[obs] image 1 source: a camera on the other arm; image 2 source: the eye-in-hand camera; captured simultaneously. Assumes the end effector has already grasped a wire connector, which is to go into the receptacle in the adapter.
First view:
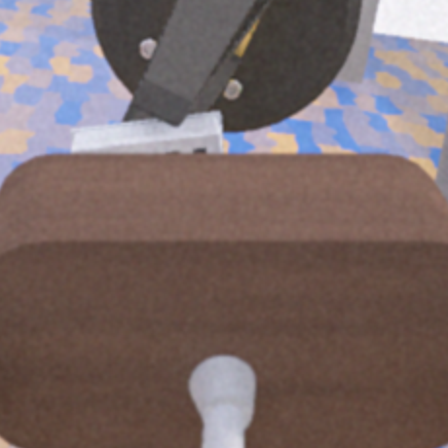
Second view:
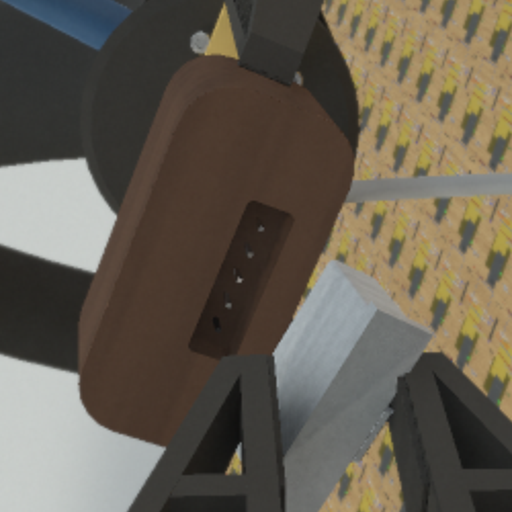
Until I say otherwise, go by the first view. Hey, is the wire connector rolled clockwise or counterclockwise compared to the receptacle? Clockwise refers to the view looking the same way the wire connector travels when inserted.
clockwise

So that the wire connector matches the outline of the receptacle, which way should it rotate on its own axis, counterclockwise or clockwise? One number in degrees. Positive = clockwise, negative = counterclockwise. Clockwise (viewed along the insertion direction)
-7

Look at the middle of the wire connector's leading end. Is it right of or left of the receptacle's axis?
left

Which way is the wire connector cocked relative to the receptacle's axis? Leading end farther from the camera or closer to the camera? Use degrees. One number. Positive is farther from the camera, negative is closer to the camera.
-8

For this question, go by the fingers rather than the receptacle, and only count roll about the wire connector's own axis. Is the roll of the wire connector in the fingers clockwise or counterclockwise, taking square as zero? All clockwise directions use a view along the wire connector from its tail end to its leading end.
clockwise

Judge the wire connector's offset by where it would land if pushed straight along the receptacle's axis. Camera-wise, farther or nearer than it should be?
Nearer

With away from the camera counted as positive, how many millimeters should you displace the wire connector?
1.0 mm
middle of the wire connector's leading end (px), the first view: [147, 161]
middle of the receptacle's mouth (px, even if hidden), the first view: [206, 278]
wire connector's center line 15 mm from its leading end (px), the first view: [147, 141]
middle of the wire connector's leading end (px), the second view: [300, 356]
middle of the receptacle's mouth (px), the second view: [240, 283]
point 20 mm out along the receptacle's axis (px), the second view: [257, 335]
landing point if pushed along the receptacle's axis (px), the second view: [256, 243]
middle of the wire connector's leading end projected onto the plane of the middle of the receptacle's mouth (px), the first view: [155, 277]
